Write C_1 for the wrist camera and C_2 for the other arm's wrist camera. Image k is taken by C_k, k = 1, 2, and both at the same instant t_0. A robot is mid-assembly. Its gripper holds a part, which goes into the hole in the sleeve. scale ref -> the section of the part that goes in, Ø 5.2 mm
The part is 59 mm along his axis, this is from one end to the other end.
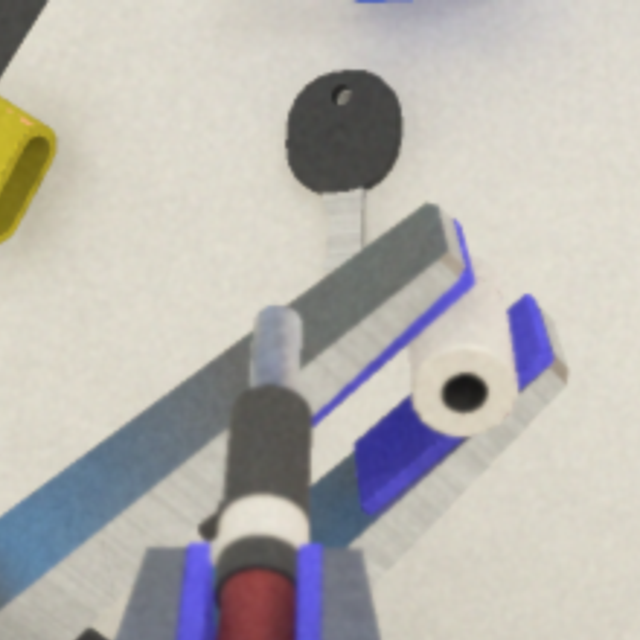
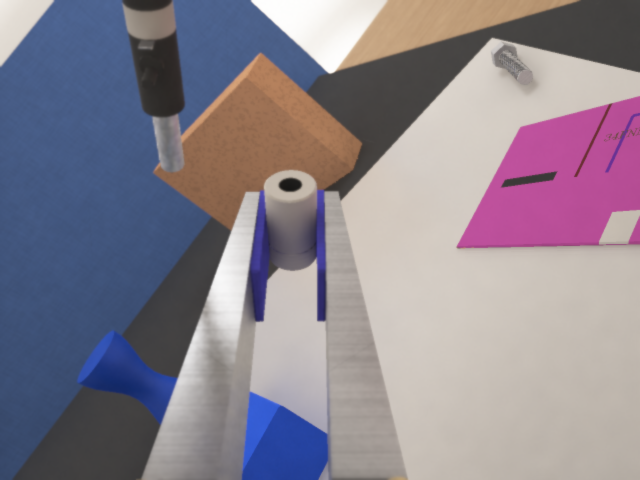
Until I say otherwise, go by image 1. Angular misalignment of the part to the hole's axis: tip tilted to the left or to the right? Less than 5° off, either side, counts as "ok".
ok
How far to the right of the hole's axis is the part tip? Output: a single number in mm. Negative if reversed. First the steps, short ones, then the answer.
Tip at (277, 323), hole at (464, 393)
Gap along the axis ≈ 9.8 mm
Pushed straight in, it lands at (279, 280)
Its miss has a component of 180.6 px to the left
Scale that way ≈ 8.54 px/mm
Offset = 180.6 / 8.54 = 21.1 mm
=> -21.1
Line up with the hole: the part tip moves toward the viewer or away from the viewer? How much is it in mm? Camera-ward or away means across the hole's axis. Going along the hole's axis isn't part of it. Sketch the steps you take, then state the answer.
Image 1: tip at (277, 323), hole at (464, 393)
Image 2: tip at (172, 164), hole at (290, 184)
Let g be the gap along the axis, d the offset away from image 1's camera, and s the offset to the right in image 1
s ≈ -21.1 mm
In image 1 it looks -9.9 mm out along the axis: 0.53 g + 0.84 d + 0.08 s = -9.9
In image 2 it looks 5.4 mm out along the axis: 0.79 g - 0.43 d + 0.43 s = 5.4
Solving: g = 9.7 mm, d = -15.9 mm
=> away, 15.9 mm
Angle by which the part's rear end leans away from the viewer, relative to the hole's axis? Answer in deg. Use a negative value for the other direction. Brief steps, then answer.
If it were straight, the part would be seen about 30° from end-on
It's seen about 36° from end-on
Its rear end leans 36 - 30 = 6° away from the viewer, so its tip points toward the viewer
=> 6
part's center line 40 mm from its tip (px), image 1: (260, 578)
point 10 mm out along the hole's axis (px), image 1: (469, 439)
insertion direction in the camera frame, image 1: [-0.01, -0.67, 0.74]
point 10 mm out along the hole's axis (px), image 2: (288, 150)
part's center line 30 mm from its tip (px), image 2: (154, 43)
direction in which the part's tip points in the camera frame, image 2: [-0.07, 0.67, 0.74]
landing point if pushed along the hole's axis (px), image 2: (179, 198)
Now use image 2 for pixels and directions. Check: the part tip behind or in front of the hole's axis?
in front
